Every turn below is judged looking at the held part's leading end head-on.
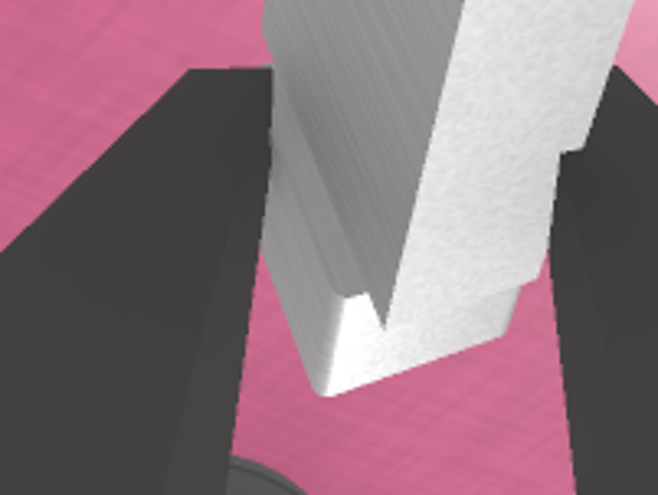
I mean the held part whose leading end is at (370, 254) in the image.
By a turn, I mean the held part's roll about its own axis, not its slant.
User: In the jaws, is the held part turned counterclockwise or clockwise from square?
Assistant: clockwise

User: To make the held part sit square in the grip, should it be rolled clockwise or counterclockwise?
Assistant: counterclockwise
